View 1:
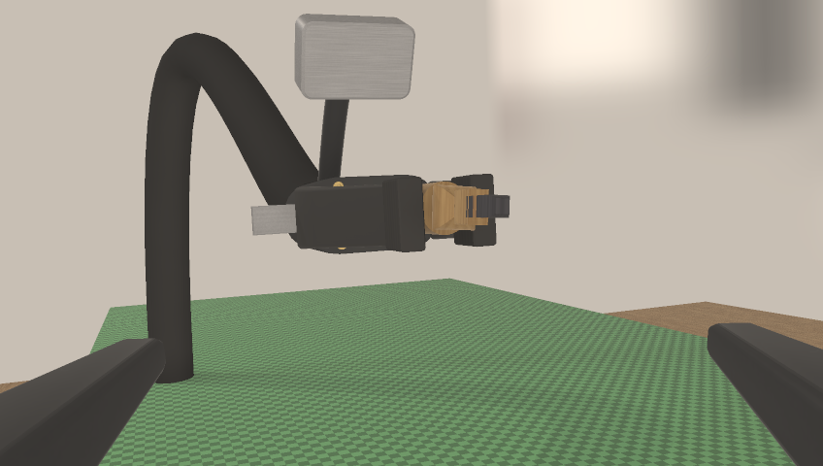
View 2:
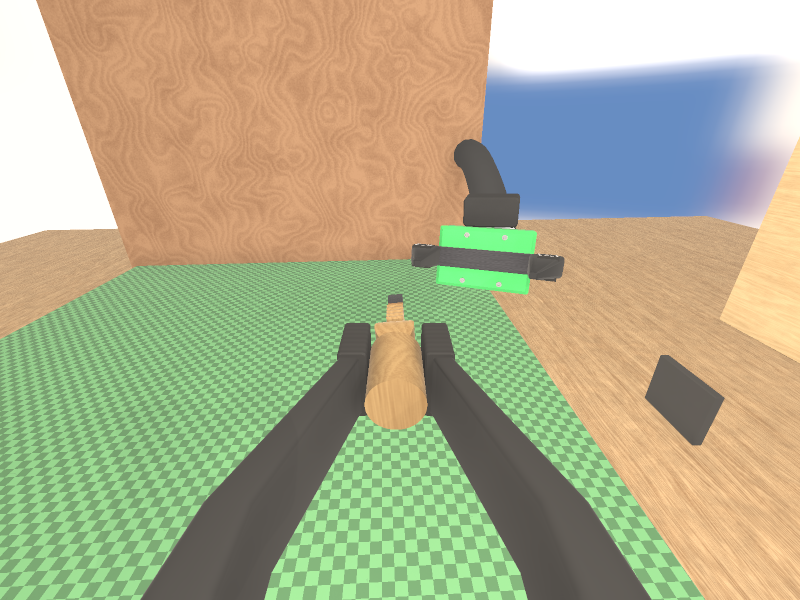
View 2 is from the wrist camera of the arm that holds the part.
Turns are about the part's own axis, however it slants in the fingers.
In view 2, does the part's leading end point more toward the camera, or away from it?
Away
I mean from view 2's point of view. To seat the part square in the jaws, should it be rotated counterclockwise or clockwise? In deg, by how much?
Clockwise, 5°
